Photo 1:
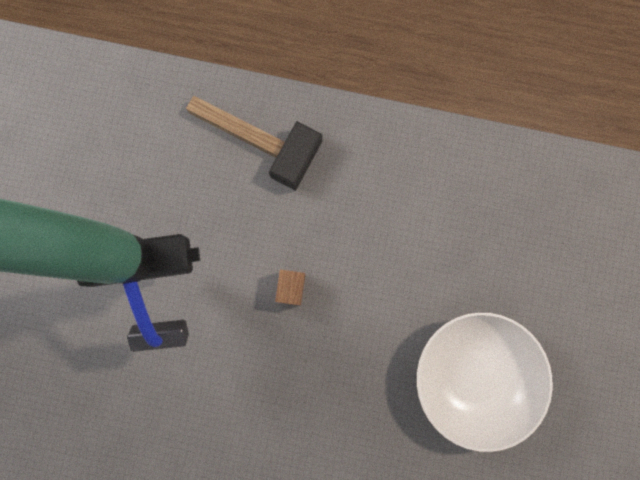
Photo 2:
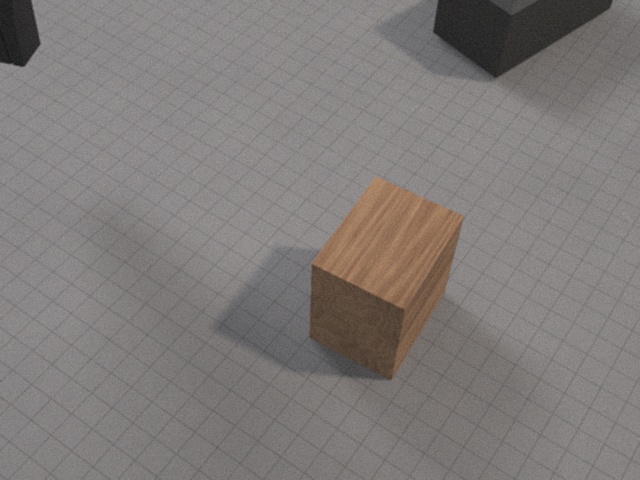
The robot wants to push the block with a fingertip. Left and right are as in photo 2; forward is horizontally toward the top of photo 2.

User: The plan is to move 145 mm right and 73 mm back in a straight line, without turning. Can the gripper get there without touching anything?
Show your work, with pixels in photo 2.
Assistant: Path of the gripper's tip: (20, 52) to (417, 207)
Height above the table: 52 mm to 52 mm
Nothing is in the way.
Answer: Yes
